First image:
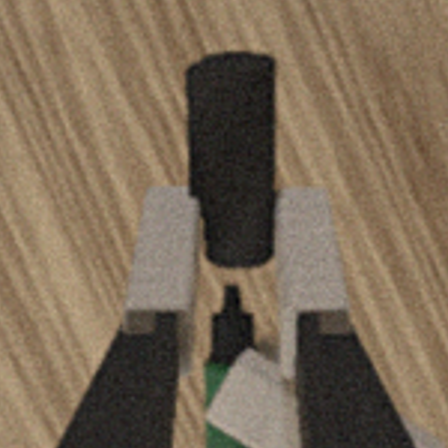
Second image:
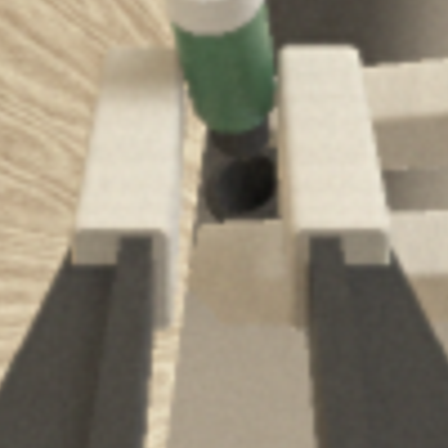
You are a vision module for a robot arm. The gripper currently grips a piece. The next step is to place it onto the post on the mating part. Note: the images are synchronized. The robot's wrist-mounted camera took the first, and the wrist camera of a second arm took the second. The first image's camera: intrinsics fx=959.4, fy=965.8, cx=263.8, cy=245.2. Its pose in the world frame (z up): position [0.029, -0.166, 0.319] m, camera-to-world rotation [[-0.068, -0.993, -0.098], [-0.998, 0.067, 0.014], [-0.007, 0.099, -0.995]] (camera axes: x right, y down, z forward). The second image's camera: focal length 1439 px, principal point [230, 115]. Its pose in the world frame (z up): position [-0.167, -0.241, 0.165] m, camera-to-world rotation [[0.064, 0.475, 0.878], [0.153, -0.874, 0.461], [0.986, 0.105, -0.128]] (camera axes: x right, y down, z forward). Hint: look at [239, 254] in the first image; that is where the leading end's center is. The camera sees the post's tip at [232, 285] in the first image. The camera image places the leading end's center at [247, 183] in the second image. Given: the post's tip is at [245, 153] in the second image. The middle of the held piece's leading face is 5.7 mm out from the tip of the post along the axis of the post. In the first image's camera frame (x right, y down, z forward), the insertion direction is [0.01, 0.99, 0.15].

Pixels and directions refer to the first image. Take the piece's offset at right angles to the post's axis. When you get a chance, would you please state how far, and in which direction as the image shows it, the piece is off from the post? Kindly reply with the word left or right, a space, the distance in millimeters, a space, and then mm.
right 1.5 mm
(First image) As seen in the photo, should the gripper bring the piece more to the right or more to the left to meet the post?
It should bring it more to the left.
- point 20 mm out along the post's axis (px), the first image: [230, 176]
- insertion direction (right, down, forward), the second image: [-0.11, -0.53, -0.84]
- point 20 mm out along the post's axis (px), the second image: [259, 223]
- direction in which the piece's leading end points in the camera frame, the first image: [0.00, 0.91, 0.42]
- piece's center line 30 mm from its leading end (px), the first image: [238, 94]
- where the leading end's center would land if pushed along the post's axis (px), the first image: [239, 285]
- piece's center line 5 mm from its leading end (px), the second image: [260, 201]
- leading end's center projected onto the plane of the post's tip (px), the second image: [243, 162]
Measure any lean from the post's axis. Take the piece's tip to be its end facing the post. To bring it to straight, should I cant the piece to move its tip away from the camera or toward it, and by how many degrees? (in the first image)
Tip toward the camera, 16°
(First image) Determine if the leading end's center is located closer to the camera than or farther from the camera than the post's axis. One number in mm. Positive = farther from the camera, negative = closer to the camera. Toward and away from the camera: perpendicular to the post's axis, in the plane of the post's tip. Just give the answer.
0.0
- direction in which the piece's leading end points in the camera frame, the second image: [-0.37, -0.54, -0.75]
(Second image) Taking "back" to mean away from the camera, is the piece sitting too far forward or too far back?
too far forward
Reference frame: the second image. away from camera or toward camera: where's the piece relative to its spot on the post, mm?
toward camera, 1.4 mm
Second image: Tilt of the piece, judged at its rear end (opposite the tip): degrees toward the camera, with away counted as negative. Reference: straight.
6°
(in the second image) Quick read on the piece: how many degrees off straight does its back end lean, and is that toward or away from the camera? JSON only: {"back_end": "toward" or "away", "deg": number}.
{"back_end": "toward", "deg": 6}
